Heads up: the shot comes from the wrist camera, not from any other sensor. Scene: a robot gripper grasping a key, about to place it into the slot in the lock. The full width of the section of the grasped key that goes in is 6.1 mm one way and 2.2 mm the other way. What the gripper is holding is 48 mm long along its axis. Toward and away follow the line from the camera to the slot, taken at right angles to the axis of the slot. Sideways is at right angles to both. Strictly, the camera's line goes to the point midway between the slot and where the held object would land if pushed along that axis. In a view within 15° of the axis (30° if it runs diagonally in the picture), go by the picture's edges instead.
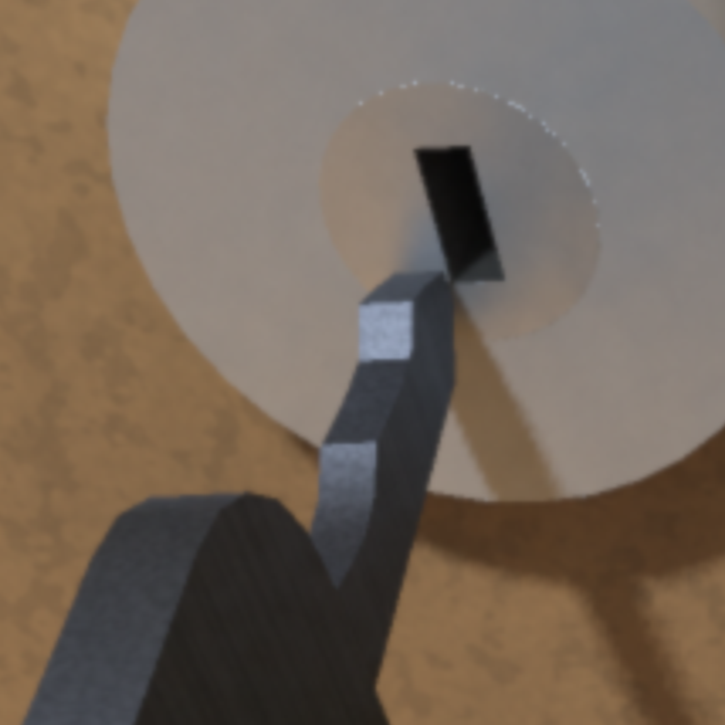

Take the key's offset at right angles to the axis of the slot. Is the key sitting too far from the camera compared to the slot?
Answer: Yes
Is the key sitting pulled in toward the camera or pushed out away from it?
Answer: Pushed out away from the camera, 4.1 mm.
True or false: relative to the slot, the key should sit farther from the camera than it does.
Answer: False
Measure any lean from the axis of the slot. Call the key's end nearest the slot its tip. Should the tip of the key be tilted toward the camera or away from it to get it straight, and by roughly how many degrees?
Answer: Away from the camera, 5°
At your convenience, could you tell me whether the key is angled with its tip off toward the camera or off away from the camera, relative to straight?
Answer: Toward
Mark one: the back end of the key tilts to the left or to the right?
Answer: right
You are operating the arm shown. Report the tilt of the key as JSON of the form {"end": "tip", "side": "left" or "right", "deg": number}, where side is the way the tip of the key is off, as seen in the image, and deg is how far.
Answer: {"end": "tip", "side": "left", "deg": 7}
